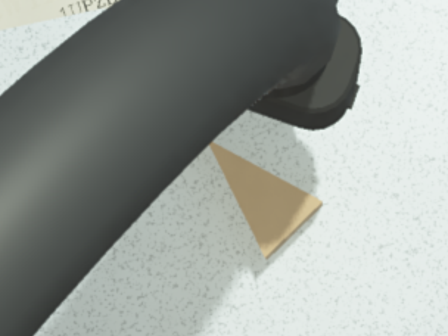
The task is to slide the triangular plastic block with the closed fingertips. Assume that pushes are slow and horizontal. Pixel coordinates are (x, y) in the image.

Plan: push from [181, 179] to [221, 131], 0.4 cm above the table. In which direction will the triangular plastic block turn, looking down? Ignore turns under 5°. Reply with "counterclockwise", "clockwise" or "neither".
clockwise
